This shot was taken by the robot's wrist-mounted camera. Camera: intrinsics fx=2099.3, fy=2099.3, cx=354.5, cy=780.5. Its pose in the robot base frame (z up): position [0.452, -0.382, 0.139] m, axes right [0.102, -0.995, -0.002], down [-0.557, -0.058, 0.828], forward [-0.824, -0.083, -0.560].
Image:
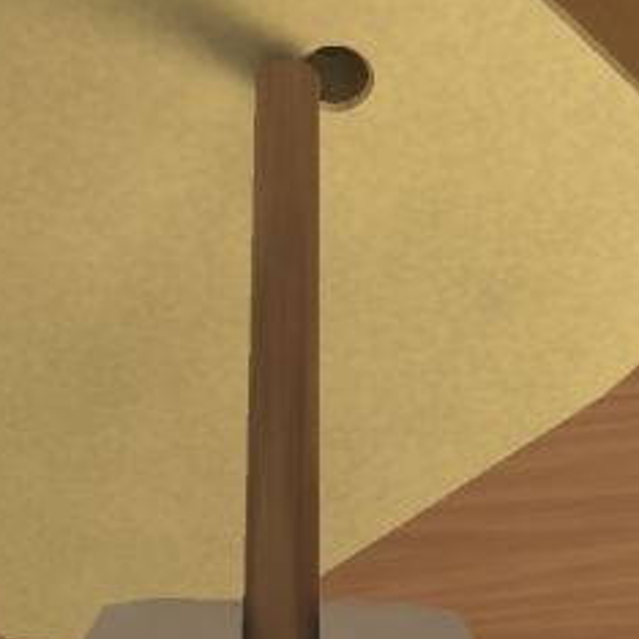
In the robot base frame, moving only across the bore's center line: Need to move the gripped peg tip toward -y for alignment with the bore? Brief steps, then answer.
Move to the right ≈ 3.0 mm, along [0.07, -1.00, 0.00]
Move further from the camera ≈ 0.1 mm, along [-1.00, -0.07, 0.00]
y: 3.0 × -1.0 + 0.1 × -0.07 = -3.0 mm
Answer: Yes

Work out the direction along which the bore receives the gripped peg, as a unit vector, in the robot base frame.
[0.00, 0.00, -1.00]

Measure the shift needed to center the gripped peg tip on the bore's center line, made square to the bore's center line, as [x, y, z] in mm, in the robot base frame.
[0.1, -3.0, 0.0]

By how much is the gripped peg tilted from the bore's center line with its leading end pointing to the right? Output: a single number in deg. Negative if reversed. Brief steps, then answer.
Leading end at (287,79)
30 mm back along its center line: (283,458)
If it were straight, that would be at (277,424)
The difference has a component of 6.1 px to the right
At about 17.79 px/mm, that's 6.1 / 17.79 = 0.3 mm
Its rear end leans asin(0.3 / 30) = 1° that way, so its leading end points to the left
Answer: -1

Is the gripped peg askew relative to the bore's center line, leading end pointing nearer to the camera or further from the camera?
Nearer

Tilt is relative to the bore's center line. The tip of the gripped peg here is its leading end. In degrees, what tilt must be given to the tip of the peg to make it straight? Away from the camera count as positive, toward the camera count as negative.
+6°

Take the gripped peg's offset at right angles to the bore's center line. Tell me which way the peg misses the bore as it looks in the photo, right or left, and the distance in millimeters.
Left, 3.0 millimeters

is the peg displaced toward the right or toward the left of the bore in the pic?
toward the left

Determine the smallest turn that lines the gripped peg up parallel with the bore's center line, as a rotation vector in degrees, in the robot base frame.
[-1, 5, 0]
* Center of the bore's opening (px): (334,78)
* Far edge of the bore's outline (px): (333,107)
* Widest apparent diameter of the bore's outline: 68 px
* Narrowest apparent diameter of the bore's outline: 57 px
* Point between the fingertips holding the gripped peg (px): (281,623)
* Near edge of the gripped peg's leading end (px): (288,53)
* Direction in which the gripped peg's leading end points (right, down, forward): [-0.01, -0.88, 0.48]

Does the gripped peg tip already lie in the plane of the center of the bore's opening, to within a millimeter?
Yes
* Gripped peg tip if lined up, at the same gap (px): (334,81)
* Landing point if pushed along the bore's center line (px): (288,75)
